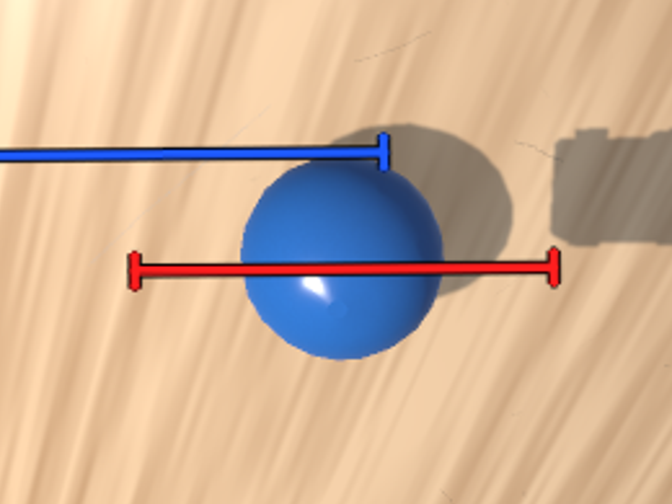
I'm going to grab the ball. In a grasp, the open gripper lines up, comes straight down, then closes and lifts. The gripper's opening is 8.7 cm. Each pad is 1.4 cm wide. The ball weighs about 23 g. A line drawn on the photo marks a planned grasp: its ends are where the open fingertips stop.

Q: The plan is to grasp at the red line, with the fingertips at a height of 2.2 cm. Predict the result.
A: It's held firmly, and lifts cleanly.
